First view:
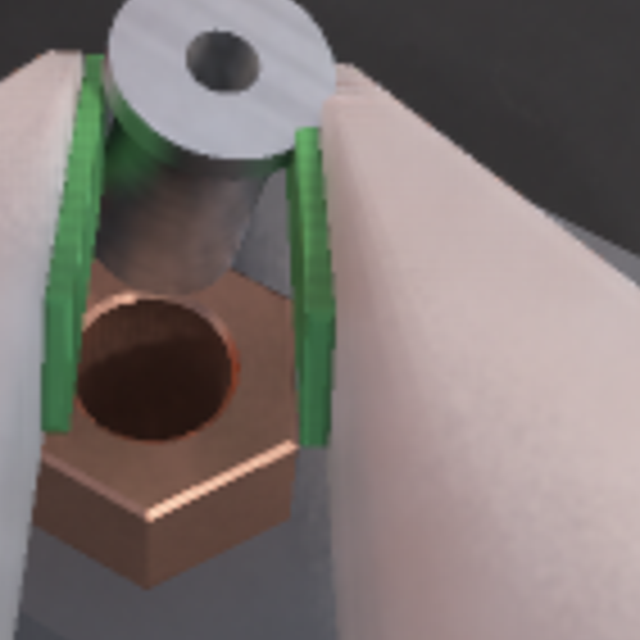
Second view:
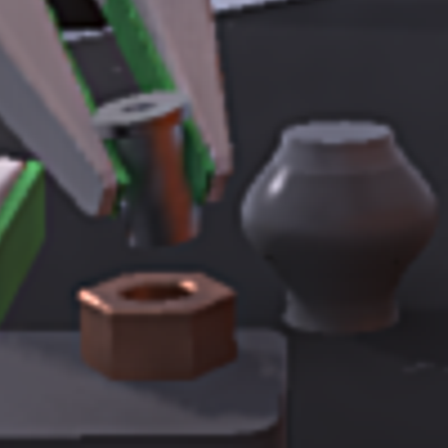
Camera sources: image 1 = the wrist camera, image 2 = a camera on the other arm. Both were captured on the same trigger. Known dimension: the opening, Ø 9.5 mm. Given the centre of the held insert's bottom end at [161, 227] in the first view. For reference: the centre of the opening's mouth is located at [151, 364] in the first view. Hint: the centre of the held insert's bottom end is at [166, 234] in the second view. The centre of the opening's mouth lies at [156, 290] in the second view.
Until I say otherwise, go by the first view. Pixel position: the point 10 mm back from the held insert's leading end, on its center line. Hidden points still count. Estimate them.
[197, 129]
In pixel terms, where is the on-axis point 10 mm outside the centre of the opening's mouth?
[153, 273]
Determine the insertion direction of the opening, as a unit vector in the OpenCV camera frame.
[0.03, 0.66, 0.75]
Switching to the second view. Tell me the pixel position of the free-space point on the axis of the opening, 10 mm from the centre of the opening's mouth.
[154, 212]
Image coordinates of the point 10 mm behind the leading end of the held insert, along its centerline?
[149, 157]
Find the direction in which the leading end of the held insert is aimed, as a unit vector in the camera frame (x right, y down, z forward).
[0.20, 0.96, 0.20]
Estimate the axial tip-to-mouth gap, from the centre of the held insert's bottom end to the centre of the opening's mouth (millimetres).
8.1
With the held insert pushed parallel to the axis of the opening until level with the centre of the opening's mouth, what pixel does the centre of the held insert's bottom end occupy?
[168, 298]
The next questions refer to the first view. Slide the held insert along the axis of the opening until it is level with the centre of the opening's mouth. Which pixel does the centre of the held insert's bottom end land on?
[159, 302]
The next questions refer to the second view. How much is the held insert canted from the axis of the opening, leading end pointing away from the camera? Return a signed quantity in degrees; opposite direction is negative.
4
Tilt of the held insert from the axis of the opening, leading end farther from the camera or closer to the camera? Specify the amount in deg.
4° farther
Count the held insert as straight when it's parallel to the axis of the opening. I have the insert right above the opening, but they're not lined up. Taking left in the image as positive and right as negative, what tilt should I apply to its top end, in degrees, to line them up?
-10°
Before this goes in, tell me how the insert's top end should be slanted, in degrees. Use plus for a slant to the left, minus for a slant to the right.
-10°
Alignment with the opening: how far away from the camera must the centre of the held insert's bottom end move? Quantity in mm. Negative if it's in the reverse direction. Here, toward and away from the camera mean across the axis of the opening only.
4.1
